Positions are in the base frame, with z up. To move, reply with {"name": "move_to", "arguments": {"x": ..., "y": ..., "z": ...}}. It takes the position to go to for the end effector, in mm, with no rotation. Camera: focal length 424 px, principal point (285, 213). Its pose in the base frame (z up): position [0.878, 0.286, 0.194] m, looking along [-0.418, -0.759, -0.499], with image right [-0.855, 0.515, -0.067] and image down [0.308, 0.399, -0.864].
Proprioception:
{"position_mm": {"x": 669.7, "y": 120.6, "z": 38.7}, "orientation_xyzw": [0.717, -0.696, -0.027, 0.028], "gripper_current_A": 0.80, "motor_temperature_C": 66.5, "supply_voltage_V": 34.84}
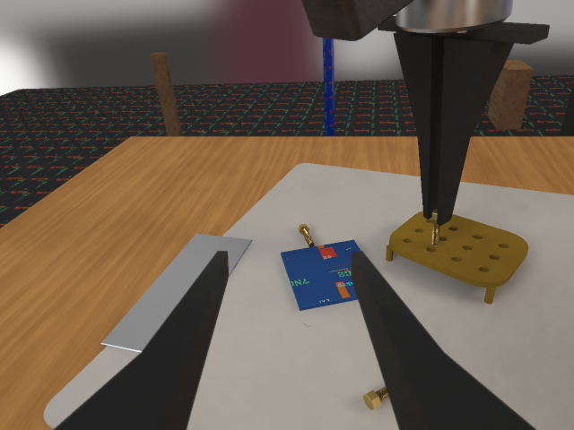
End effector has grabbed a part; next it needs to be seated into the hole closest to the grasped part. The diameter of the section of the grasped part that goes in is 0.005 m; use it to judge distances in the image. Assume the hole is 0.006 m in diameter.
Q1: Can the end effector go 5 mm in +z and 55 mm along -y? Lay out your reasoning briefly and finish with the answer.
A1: Now at {"x": 669.7, "y": 120.6, "z": 38.7}
Move by {"x": 0.0, "y": -55.0, "z": 5.0}
x: 669.7 + 0.0 = 669.7
y: 120.6 - 55.0 = 65.6
z: 38.7 + 5.0 = 43.7
=> {"name": "move_to", "arguments": {"x": 669.7, "y": 65.6, "z": 43.7}}
